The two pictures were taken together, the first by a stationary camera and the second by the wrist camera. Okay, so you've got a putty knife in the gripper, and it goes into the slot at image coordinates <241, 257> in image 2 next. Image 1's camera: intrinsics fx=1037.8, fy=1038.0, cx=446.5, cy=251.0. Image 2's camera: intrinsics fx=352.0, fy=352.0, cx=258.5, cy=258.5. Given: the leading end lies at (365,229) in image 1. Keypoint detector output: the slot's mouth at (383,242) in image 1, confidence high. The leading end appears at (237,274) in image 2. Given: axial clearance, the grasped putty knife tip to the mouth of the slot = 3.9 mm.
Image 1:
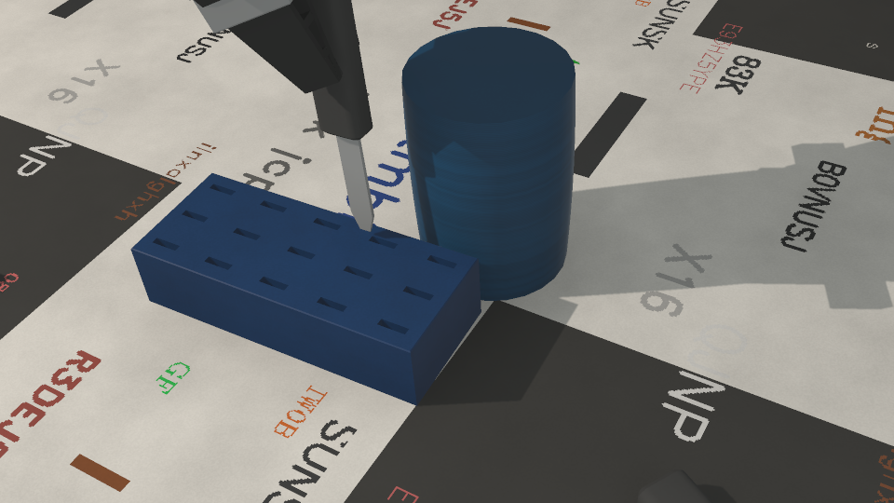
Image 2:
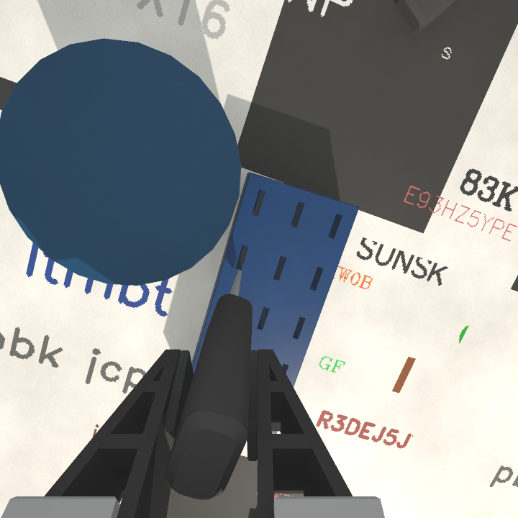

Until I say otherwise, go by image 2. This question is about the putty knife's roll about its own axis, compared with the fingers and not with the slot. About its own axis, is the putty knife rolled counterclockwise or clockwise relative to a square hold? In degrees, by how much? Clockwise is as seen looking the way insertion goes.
clockwise, 20°
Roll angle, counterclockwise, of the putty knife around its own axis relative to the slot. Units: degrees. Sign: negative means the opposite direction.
-3
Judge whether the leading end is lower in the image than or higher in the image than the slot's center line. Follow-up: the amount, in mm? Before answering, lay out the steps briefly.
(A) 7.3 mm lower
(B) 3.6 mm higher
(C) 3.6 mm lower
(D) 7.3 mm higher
Leading end at (237,274), slot at (241,257)
Gap along the axis ≈ 3.9 mm
Pushed straight in, it lands at (237,272)
Its miss has a component of 14.9 px down in the image
Scale that way ≈ 2.05 px/mm
Offset = 14.9 / 2.05 = 7.3 mm
Answer: A
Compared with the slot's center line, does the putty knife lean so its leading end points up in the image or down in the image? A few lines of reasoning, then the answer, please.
Leading end at (237,274)
50 mm back along its center line: (228,325)
If it were straight, that would be at (238,316)
The difference has a component of 8.3 px down in the image
At about 2.86 px/mm, that's 8.3 / 2.86 = 2.9 mm
Its tail end leans asin(2.9 / 50) = 3° that way, so its leading end points up in the image
Answer: up
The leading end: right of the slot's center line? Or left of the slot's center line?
left
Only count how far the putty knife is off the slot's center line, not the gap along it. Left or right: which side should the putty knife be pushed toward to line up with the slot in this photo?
right
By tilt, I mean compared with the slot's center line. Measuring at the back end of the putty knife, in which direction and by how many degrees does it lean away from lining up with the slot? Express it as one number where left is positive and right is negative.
+4°
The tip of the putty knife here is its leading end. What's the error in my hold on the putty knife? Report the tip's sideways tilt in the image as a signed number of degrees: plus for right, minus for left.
4°
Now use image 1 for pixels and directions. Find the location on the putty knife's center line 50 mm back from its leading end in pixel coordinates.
(345,121)
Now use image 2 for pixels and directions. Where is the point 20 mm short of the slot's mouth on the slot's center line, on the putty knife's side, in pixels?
(243,268)
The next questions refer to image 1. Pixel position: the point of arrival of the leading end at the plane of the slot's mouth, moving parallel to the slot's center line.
(366,237)
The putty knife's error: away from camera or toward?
Away from the camera.
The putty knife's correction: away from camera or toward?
Toward the camera.
